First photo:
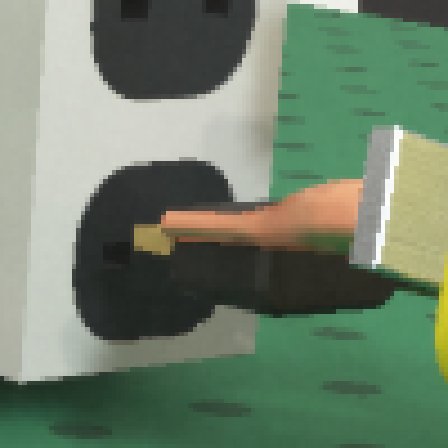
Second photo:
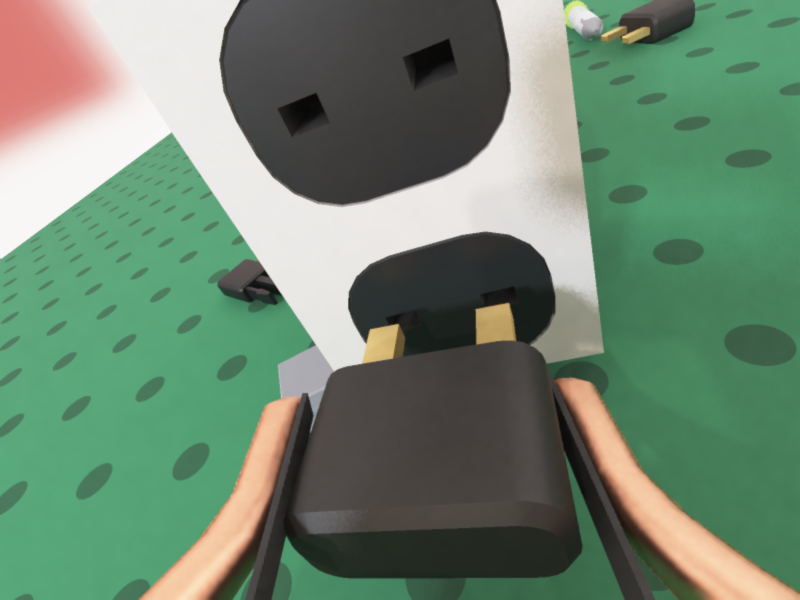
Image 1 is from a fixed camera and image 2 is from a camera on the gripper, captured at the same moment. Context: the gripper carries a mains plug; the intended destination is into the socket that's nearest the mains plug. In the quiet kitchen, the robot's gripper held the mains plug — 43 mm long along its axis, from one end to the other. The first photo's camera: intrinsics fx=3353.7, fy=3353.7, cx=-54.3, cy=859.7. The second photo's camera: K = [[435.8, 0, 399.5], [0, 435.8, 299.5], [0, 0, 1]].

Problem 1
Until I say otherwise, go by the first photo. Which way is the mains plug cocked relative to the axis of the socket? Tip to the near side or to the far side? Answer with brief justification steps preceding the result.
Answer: If it were straight, the mains plug would be seen about 45° from end-on
It's seen about 42° from end-on
Its rear end leans 45 - 42 = 3° to the near side, so its tip points to the far side
Final answer: far side
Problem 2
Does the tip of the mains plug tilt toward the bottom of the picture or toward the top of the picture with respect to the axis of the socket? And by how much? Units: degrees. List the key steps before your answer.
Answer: Tip at x=187, y=232
30 mm back along its center line: x=289, y=257
If it were straight, that would be at x=295, y=260
The difference has a component of 1.3 px toward the top of the picture
At about 5.33 px/mm, that's 1.3 / 5.33 = 0.2 mm
Its rear end leans asin(0.2 / 30) = 0° that way
Final answer: 0°
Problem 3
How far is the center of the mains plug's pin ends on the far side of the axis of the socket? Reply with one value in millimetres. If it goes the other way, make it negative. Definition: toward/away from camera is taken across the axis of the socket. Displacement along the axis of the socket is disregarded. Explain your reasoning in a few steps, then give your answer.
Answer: The first photo: tip at x=187, y=232, socket at x=156, y=251
The second photo: tip at x=439, y=322, socket at x=450, y=310
Let g be the gap along the axis, d the offset away from the first photo's camera, and s the offset downward in the first photo
s ≈ -5.1 mm
In the first photo it looks 5.0 mm out along the axis: 0.71 g + 0.71 d = 5.0
In the second photo it looks -2.3 mm across the axis (right is positive): 1.0 d = -2.3
Solving: g = 9.3 mm, d = -2.3 mm
Final answer: -2.3
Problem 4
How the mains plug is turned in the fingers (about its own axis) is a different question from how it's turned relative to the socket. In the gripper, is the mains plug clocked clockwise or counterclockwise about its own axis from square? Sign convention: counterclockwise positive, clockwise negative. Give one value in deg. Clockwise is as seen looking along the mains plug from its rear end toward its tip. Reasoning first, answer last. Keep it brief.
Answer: Across its tip, its midline runs from x=186, y=242 to x=188, y=222
Square in the fingers, that would run from x=184, y=242 to x=190, y=222
So it's rolled about 15° counterclockwise
Final answer: 15
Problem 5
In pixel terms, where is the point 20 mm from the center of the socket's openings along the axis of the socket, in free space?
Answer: x=225, y=269
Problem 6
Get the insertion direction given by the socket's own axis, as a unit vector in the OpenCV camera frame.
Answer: [-0.64, -0.31, 0.71]
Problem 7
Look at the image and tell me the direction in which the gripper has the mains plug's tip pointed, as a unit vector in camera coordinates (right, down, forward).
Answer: [-0.60, -0.30, 0.75]
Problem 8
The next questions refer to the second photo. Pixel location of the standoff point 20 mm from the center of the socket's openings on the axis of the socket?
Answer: x=453, y=380
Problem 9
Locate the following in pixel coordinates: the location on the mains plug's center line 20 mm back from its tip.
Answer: x=433, y=404
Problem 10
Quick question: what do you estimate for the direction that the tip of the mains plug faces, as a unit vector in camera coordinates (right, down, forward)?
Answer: [0.12, -0.63, 0.77]
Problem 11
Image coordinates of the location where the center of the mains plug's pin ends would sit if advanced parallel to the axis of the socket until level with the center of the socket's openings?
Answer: x=438, y=293
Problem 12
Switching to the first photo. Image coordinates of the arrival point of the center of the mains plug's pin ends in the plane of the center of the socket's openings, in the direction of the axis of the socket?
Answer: x=155, y=224
